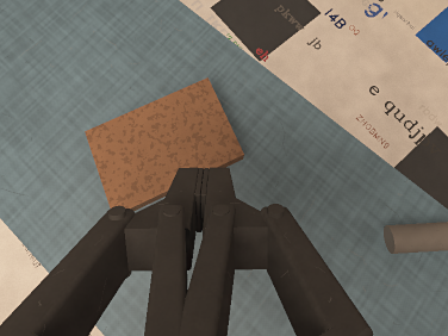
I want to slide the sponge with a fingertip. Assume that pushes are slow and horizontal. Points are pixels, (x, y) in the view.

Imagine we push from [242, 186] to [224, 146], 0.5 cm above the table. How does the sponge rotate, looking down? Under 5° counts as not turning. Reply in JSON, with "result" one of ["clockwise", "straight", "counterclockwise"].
{"result": "counterclockwise"}
